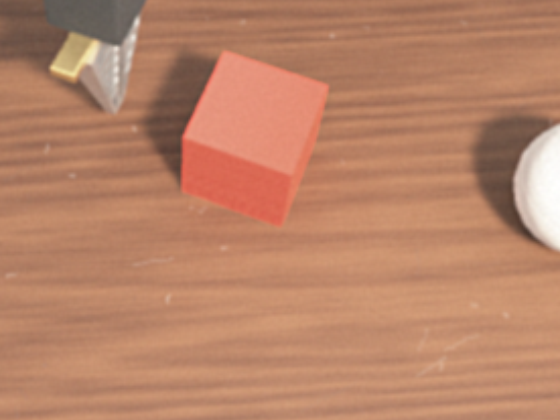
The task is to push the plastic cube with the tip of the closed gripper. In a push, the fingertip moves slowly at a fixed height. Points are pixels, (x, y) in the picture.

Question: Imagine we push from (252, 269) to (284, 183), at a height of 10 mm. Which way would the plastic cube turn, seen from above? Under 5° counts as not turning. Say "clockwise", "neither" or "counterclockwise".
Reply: counterclockwise
